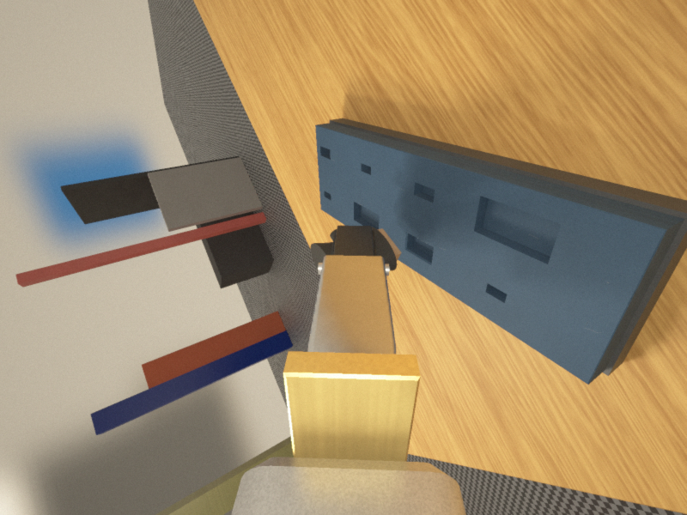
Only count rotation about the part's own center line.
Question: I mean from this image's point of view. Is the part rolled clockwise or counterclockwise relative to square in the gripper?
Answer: Clockwise

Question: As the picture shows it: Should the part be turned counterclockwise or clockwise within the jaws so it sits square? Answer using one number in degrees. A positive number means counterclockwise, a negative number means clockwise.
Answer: 25

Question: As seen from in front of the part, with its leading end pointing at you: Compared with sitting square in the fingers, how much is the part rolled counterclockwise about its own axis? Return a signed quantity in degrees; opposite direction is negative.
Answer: 25

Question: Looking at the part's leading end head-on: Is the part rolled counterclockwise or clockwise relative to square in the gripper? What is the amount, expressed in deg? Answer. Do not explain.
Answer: 25 deg counterclockwise
